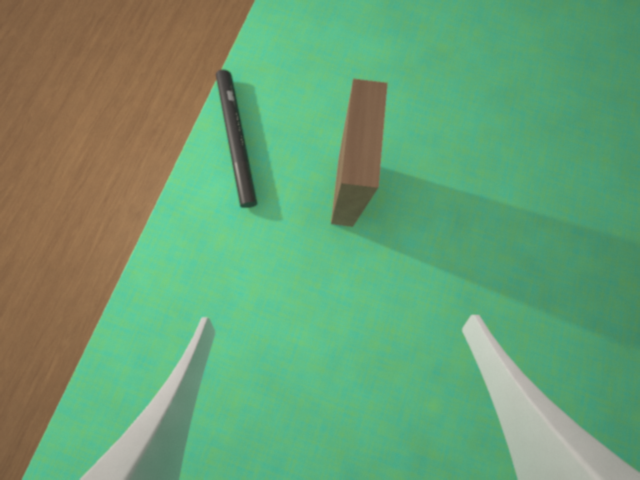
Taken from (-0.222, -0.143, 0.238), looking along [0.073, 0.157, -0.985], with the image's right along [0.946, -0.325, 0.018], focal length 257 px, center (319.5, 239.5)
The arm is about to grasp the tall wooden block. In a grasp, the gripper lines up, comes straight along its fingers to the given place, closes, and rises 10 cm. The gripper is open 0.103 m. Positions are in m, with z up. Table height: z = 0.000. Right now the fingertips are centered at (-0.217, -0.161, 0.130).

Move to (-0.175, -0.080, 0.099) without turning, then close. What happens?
It's held firmly, and lifts cleanly.
